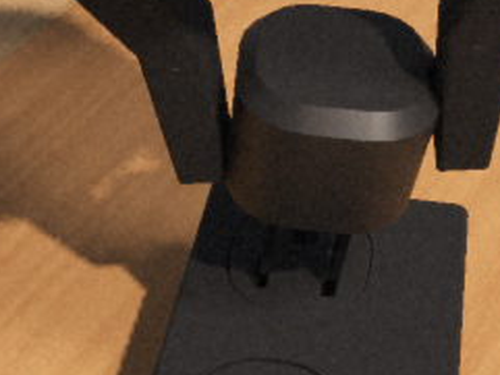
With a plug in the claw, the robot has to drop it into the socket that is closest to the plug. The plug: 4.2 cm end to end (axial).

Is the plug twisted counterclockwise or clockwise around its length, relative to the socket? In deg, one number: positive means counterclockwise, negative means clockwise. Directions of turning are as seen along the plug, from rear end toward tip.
6.9
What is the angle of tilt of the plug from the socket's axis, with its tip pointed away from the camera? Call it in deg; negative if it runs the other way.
0.9
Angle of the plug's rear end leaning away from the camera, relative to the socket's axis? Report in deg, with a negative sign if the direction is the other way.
-0.9
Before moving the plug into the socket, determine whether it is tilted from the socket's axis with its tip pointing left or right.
Left
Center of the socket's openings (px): (299, 255)
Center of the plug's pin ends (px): (300, 245)
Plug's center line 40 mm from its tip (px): (338, 67)
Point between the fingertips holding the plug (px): (329, 148)
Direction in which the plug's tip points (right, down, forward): [-0.05, 0.59, 0.81]
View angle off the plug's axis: 42.9°
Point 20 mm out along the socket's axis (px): (303, 176)
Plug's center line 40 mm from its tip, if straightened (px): (310, 63)
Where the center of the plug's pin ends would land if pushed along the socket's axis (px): (299, 255)
